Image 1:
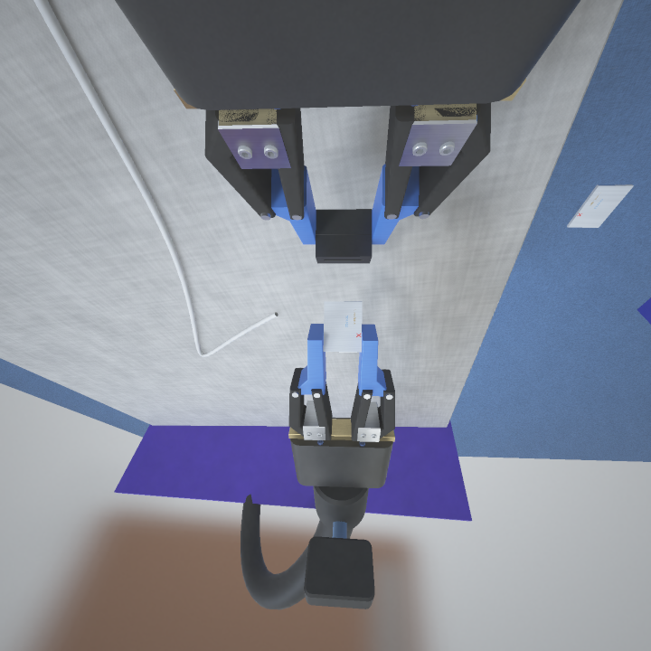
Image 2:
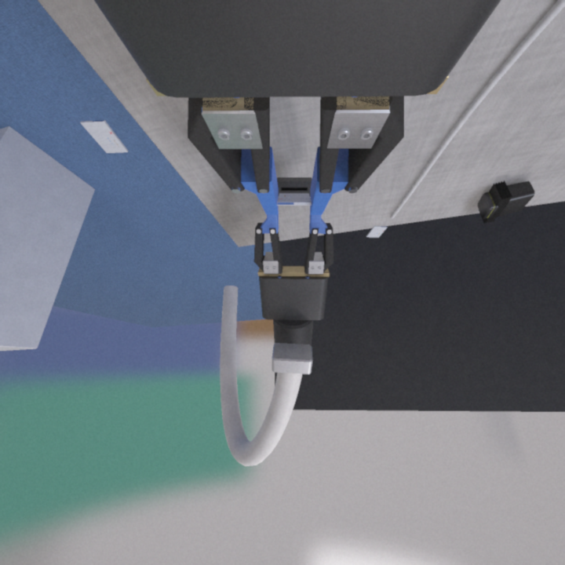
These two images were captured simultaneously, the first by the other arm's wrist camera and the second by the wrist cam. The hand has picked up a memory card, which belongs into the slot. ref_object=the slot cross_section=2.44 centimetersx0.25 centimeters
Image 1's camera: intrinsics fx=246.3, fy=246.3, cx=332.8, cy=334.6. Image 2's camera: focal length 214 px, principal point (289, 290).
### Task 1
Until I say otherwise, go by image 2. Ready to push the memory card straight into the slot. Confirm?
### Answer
Yes. It's lined up and straight, so push it straight in.
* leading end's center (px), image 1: (343, 301)
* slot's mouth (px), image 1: (343, 260)
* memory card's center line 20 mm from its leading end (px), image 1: (342, 333)
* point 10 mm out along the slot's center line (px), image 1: (343, 275)
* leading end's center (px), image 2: (294, 194)
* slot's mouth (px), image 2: (294, 189)
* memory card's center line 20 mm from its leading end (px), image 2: (294, 199)
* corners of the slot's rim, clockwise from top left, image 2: (281, 187), (307, 187), (307, 190), (281, 190)
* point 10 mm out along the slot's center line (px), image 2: (294, 191)
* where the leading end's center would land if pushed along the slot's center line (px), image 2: (294, 189)
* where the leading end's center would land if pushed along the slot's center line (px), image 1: (343, 260)
